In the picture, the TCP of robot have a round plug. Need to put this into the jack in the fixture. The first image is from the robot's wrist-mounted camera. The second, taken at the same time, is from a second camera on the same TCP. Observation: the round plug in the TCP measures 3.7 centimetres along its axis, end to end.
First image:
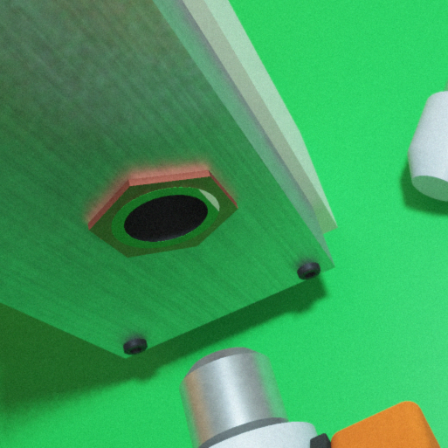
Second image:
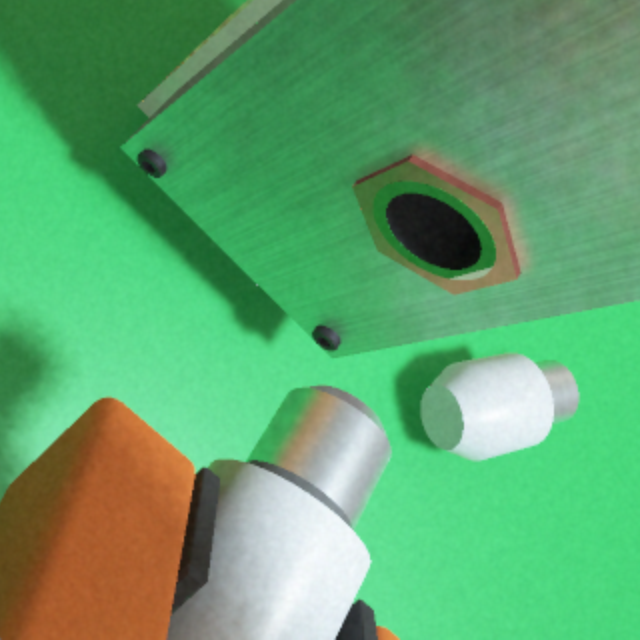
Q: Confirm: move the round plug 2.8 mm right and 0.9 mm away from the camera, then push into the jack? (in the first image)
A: No. That move goes the wrong way. Swing the round plug's rear end 2.2 degrees away from the camera, pivoting on its tip. Move the round plug 2.8 mm left and 0.9 mm away from the camera. Then slide it straight in.
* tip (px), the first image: x=221, y=362
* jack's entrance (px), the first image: x=166, y=219
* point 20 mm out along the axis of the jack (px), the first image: x=192, y=323
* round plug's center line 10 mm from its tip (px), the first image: x=239, y=426
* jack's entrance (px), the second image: x=432, y=232
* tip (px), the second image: x=345, y=411
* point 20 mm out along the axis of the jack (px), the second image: x=361, y=344
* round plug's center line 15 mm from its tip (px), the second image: x=282, y=525
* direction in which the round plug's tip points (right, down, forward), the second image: [0.48, -0.65, 0.59]
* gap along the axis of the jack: 27.9 mm
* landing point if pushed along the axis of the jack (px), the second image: x=446, y=247
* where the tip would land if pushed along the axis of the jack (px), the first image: x=182, y=212
